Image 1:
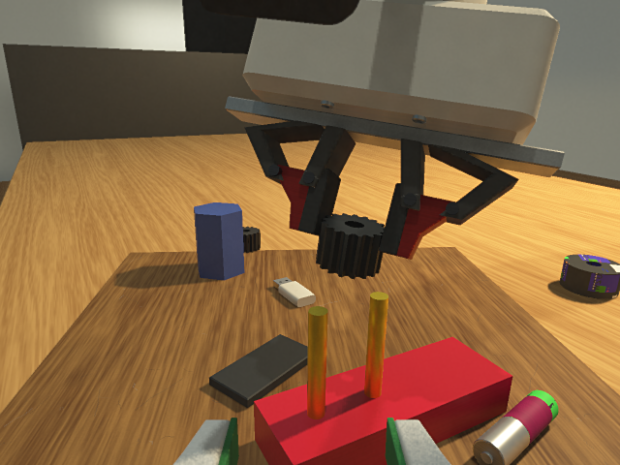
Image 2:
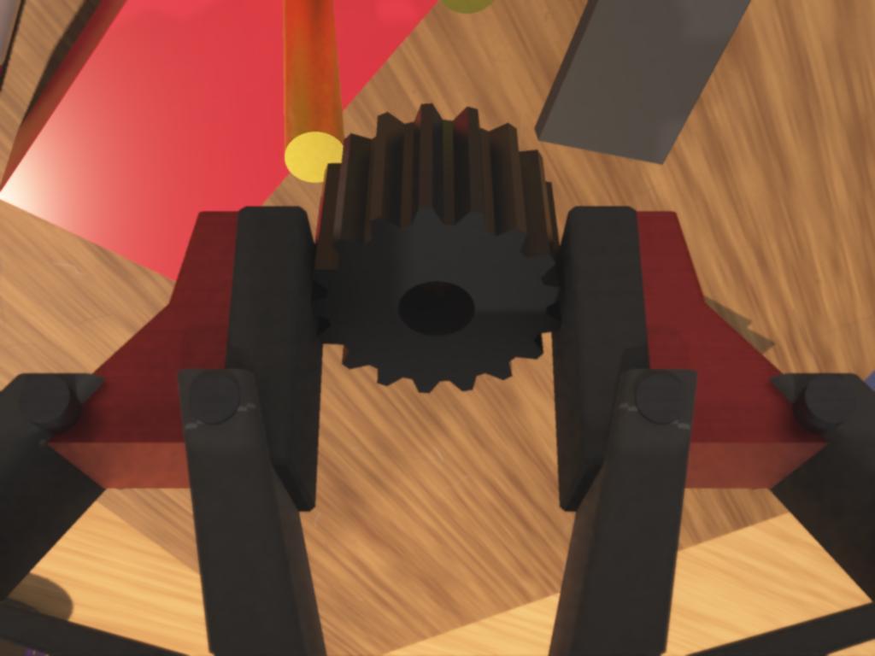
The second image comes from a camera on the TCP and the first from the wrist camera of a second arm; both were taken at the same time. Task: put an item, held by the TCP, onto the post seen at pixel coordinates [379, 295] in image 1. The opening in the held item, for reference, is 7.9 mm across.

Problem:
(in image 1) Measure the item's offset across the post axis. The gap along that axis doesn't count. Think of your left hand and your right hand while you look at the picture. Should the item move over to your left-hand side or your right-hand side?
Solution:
It should move over to the right-hand side.

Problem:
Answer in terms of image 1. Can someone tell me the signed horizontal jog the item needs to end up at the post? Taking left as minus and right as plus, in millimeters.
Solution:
+13 mm

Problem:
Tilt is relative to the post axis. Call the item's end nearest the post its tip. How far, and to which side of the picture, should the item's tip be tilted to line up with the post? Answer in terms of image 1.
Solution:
6° to the right

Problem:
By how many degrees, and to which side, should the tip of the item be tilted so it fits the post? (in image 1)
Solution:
6° to the right

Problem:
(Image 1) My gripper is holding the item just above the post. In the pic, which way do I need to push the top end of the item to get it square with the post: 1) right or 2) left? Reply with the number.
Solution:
2

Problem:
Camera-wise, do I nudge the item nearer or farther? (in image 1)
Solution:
nearer

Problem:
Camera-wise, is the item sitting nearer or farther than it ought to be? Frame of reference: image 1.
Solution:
farther
